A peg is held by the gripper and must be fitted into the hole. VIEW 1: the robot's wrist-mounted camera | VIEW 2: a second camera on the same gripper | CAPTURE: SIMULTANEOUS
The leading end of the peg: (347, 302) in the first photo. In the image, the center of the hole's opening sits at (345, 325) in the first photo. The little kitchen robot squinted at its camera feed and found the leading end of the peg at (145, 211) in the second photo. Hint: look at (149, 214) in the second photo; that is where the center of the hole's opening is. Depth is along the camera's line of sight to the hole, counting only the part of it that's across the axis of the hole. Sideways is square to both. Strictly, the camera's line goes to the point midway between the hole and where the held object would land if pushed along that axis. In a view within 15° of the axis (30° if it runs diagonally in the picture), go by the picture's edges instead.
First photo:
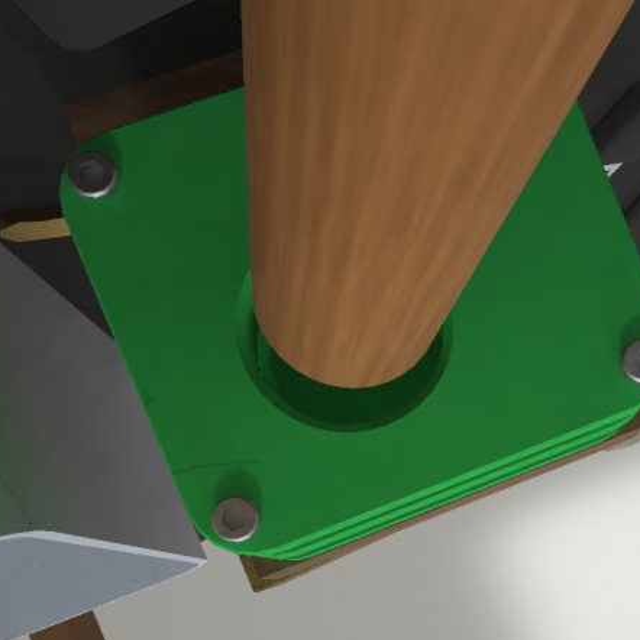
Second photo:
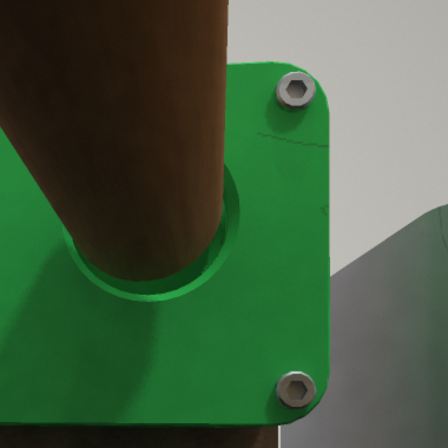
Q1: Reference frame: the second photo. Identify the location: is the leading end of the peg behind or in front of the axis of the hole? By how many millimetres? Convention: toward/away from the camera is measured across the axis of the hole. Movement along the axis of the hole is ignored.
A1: 1.4 mm in front

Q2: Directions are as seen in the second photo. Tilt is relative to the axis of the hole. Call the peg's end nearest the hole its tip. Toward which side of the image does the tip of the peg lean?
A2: Right
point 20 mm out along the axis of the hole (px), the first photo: (325, 275)
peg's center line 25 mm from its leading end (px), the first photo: (368, 220)
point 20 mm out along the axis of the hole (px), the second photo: (166, 172)
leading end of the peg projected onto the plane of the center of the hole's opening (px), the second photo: (141, 221)
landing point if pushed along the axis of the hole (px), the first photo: (351, 314)

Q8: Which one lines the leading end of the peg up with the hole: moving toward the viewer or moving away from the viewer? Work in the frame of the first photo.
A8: toward

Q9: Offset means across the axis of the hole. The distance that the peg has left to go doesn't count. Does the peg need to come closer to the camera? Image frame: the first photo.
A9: Yes.
